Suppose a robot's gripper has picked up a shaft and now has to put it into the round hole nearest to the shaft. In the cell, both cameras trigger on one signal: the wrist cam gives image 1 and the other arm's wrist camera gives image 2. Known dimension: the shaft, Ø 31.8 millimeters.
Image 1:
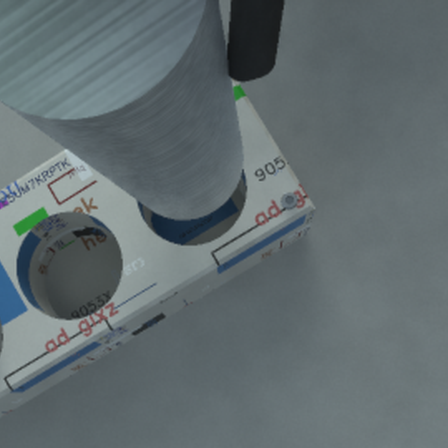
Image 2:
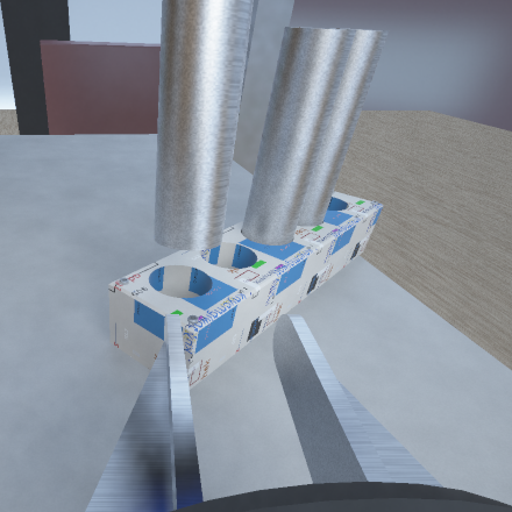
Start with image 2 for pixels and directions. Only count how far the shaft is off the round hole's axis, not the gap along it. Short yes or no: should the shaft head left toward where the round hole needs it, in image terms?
Yes

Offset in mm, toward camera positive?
2 mm

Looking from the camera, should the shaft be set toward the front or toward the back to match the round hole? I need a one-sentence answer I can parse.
It should be set toward the back.

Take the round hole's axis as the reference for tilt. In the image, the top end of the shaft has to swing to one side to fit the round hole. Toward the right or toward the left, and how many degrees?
Toward the right, 2°

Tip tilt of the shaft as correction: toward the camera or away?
As correction, the tip should be tilted 7° away from the camera.

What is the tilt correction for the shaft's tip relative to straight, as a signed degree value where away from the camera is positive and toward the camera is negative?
+7°

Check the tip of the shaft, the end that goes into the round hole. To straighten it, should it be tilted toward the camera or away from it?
Away from it
